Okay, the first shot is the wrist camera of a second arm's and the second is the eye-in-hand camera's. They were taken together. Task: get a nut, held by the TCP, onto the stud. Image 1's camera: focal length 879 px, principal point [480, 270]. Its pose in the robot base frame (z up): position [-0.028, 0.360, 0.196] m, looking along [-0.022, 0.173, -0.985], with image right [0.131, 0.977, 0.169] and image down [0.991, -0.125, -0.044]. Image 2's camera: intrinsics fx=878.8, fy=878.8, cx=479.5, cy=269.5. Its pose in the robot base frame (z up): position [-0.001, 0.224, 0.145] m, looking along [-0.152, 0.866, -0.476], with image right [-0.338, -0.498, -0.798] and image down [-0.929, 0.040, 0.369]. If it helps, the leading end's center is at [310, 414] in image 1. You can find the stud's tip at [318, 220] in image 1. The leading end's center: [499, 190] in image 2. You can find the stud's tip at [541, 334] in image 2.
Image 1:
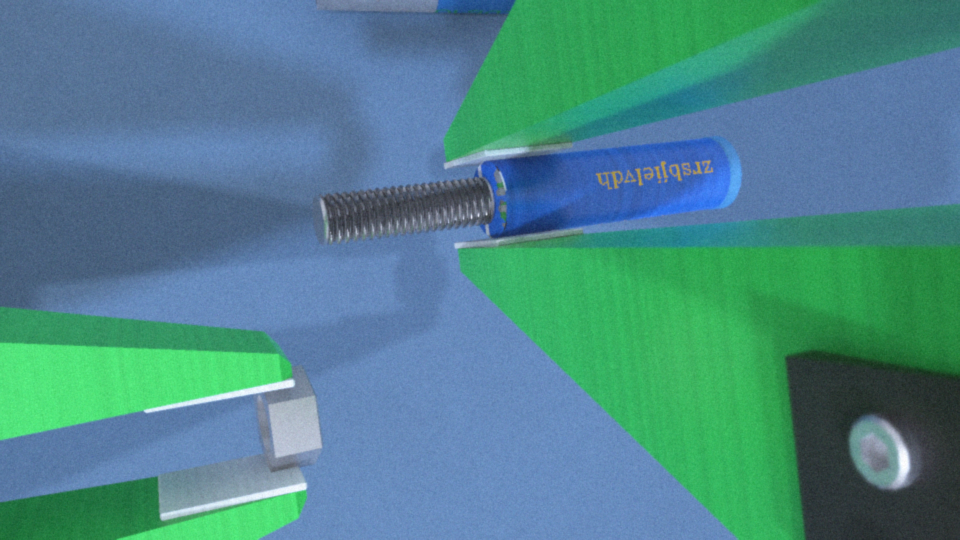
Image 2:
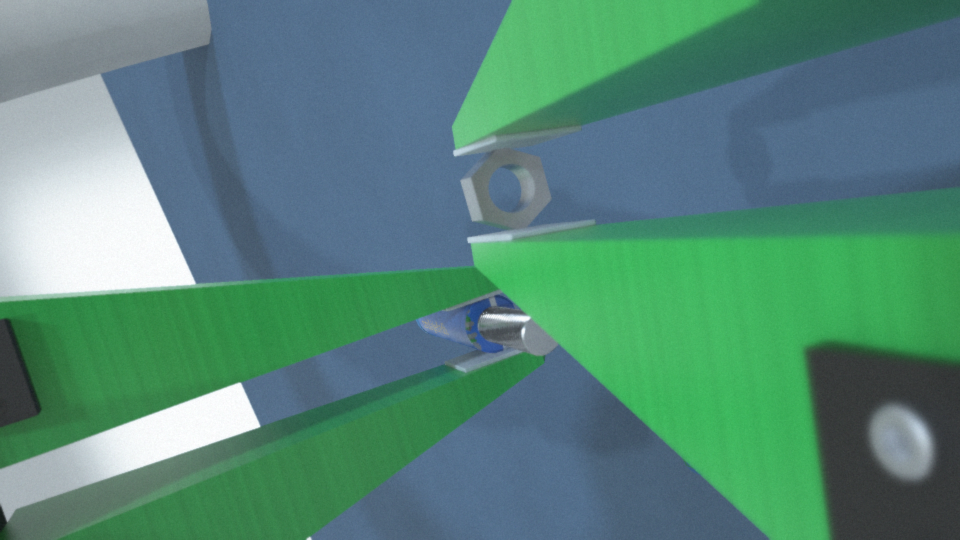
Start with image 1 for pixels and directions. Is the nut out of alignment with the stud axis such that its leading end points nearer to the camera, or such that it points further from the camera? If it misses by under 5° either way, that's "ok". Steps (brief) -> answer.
Leading end at [310, 414]
10 mm back along its center line: [240, 428]
If it were straight, that would be at [240, 428]
The difference has a component of 0.2 px nearer to the camera
At about 1.04 px/mm, that's 0.2 / 1.04 = 0.2 mm
Its back end leans asin(0.2 / 10) = 1° that way, so its leading end points further from the camera
Answer: ok
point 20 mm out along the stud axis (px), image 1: [178, 237]
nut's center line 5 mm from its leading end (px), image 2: [508, 189]
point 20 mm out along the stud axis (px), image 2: [587, 345]
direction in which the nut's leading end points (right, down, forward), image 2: [-0.29, -0.03, 0.96]
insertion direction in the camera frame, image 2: [-0.31, -0.01, 0.95]
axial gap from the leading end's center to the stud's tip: 5.6 mm
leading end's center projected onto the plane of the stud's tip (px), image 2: [489, 193]
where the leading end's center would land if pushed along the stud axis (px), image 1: [347, 406]
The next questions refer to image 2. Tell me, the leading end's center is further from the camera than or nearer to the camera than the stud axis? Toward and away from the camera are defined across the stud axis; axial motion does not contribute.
nearer
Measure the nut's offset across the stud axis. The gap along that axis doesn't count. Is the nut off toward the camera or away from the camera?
toward the camera
